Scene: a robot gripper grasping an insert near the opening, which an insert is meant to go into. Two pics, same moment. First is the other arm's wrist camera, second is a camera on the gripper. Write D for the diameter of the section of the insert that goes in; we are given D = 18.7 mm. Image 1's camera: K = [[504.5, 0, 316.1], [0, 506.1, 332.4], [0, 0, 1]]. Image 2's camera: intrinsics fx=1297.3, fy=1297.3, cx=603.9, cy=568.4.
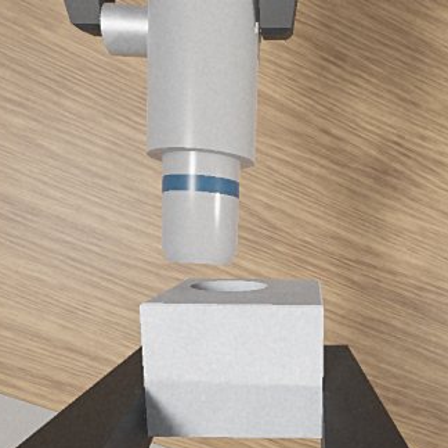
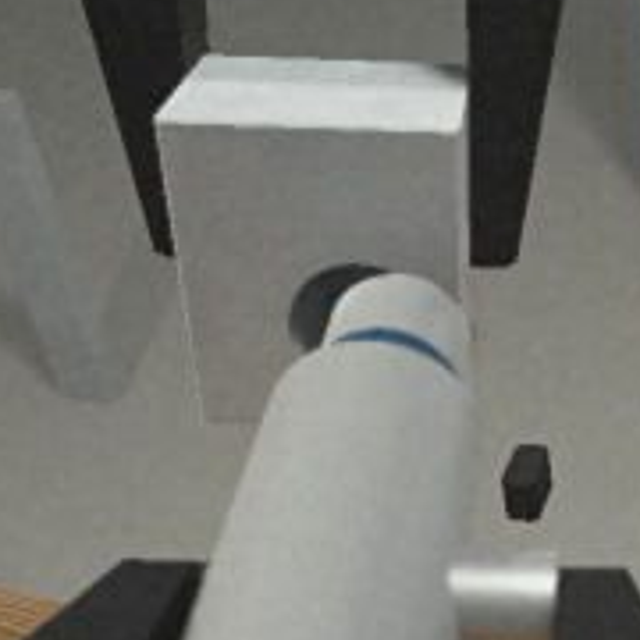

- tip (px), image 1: [199, 263]
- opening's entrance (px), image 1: [229, 285]
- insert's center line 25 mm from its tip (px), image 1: [201, 161]
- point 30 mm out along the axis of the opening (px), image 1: [226, 166]
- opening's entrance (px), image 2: [361, 331]
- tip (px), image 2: [404, 324]
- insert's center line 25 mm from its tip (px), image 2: [377, 432]
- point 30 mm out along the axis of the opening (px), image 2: [331, 440]
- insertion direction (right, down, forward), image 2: [-0.03, -0.59, 0.81]
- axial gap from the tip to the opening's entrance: 0.006 m
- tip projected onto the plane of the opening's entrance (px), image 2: [408, 305]
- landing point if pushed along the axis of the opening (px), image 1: [200, 287]
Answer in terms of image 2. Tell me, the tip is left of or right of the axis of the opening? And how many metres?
0.005 m right
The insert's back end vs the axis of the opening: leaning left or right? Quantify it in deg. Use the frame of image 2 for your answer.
1° left
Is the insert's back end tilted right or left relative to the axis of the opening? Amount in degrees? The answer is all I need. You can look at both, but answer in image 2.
1° left
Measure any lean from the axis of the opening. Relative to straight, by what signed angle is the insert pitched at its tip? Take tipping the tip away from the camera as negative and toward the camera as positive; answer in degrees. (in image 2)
+6°
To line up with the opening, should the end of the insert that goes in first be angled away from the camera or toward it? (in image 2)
away
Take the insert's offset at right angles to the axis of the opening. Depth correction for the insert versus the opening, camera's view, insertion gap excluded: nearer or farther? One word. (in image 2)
farther
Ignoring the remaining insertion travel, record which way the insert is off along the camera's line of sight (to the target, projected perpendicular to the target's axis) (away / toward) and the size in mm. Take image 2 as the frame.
Toward, 6 mm
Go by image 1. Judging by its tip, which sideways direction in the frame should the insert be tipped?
Right
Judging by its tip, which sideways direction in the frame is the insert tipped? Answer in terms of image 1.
Left
